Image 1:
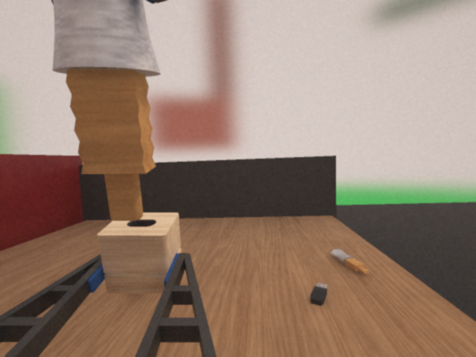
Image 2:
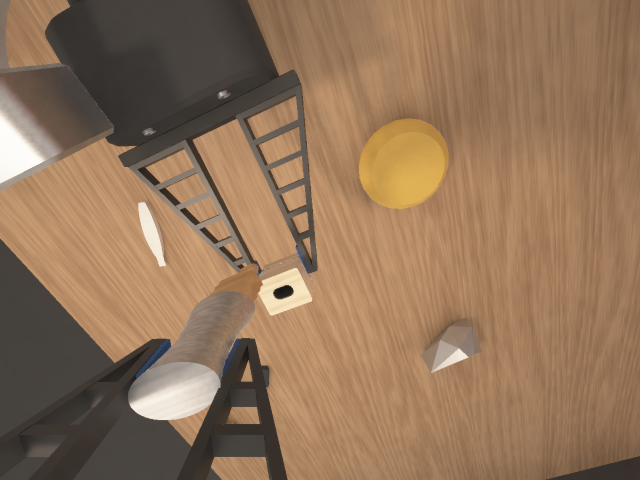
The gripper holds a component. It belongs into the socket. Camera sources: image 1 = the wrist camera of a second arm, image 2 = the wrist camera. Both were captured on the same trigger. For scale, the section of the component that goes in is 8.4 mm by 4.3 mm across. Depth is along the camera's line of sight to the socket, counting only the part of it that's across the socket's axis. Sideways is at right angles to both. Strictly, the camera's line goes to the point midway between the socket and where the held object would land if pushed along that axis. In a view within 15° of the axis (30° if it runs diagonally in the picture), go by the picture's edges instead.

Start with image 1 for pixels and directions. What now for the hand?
Twist the component 2° clockwise, as seen from its back end. Shift the component 4 mm right and 20 mm farther from the camera. Then slide it straight in.

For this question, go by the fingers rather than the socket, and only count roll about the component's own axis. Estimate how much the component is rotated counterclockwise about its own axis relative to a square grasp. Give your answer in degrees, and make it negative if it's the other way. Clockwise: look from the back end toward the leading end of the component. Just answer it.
25

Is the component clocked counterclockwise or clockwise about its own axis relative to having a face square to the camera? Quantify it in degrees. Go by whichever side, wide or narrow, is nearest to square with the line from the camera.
24° clockwise
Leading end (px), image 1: (127, 217)
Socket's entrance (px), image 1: (141, 222)
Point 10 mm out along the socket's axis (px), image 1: (138, 197)
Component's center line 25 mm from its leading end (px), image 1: (115, 124)
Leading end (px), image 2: (249, 269)
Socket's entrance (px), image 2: (283, 292)
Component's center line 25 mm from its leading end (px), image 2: (232, 296)
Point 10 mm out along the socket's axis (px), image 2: (280, 302)
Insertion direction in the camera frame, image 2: [0.04, -0.31, 0.95]
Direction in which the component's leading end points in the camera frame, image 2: [0.04, -0.31, 0.95]
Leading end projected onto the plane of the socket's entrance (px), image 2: (255, 260)
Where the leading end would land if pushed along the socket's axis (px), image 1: (131, 253)
